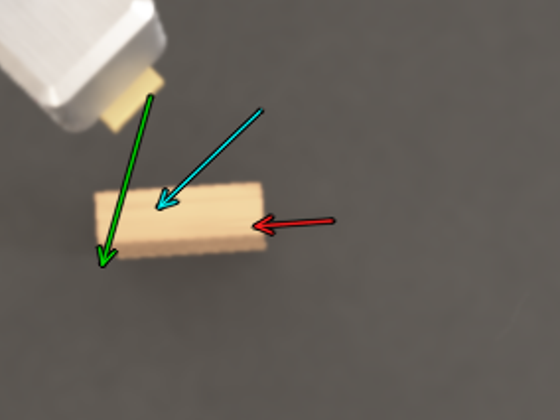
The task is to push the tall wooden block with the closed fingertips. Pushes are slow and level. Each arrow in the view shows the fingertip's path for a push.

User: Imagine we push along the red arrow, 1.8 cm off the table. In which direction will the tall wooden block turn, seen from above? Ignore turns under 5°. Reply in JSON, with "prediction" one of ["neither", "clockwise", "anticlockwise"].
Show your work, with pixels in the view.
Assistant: The push goes from (332, 220) to (256, 226).
In the view, it goes mostly left.
The center of mass is at (185, 222). Projected to the push's height, it's at (188, 227).
The push's line passes through the center of mass.
Pushing left, through the center of mass, slides it with almost no turn.
Answer: {"prediction": "neither"}
